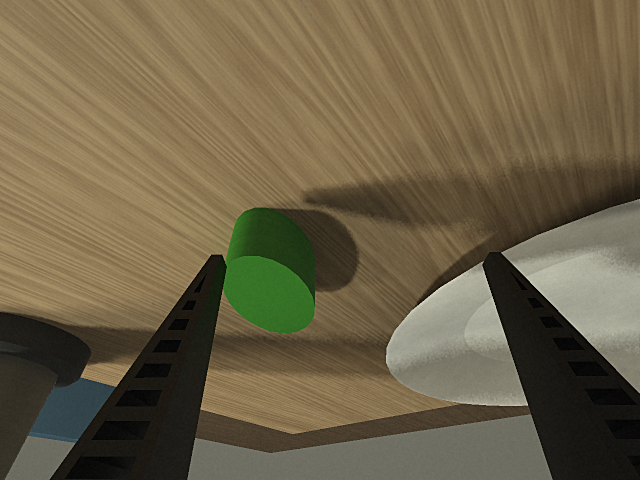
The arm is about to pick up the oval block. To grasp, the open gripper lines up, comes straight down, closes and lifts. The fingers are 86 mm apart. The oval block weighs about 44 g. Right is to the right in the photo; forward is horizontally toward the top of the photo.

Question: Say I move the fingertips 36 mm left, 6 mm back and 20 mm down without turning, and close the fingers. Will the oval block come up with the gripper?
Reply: No.

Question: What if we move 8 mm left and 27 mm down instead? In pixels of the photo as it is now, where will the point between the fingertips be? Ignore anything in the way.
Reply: [327, 205]

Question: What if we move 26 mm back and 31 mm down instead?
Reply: [345, 242]

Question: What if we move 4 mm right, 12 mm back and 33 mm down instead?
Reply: [356, 217]
